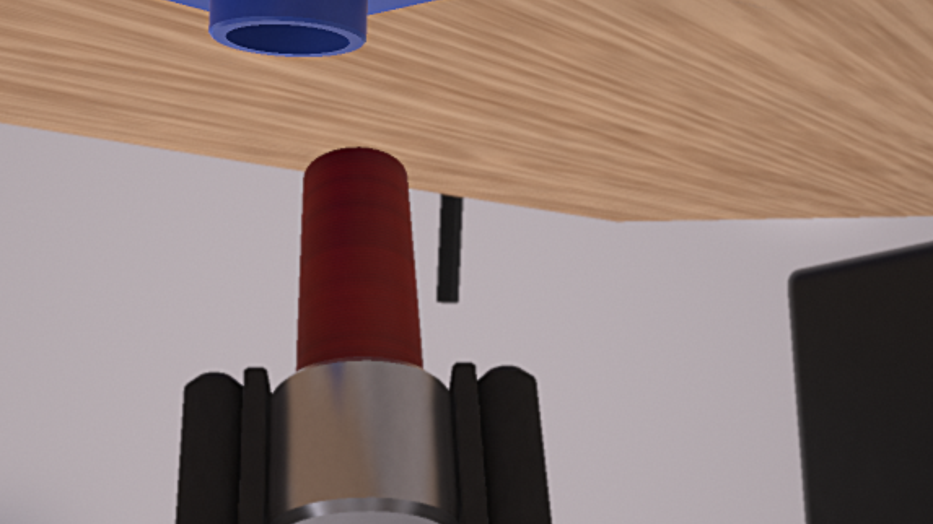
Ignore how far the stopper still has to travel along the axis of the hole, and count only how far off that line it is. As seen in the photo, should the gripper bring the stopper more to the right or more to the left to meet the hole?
It should bring it more to the left.
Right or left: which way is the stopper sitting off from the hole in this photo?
right
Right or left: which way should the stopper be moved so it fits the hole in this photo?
left
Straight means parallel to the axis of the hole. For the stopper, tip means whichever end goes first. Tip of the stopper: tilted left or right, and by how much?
Left by 2°
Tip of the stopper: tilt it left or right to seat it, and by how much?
Right by 2°
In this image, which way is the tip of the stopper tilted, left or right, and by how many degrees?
Left, 2 degrees
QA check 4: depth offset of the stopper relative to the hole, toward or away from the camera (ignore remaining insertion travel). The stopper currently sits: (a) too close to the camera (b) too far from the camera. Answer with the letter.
b
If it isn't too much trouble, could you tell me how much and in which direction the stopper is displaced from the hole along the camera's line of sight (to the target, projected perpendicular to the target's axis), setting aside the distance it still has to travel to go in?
3 mm away from the camera
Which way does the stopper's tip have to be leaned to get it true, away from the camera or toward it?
Toward
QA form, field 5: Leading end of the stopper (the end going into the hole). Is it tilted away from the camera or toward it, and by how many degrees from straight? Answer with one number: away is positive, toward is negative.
31°
